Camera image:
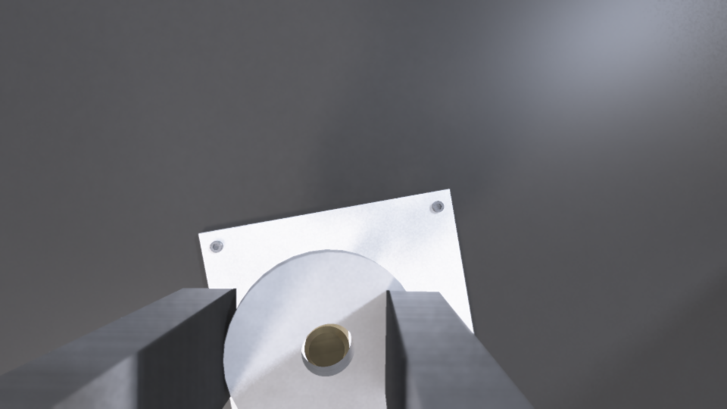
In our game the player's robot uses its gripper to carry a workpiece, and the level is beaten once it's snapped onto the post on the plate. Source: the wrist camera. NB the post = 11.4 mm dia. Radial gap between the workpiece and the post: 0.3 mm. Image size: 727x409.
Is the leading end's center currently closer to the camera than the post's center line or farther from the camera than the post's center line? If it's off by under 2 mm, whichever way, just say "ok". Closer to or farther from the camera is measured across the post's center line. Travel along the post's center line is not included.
closer

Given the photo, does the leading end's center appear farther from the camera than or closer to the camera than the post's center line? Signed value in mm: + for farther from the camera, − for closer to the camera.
-4

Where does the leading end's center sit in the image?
(326, 341)

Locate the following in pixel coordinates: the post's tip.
(326, 350)

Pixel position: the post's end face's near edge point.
(328, 332)

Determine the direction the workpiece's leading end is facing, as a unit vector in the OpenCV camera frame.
[-0.23, -0.03, 0.97]

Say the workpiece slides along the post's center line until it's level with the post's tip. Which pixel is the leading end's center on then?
(326, 333)

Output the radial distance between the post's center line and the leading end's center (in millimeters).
4
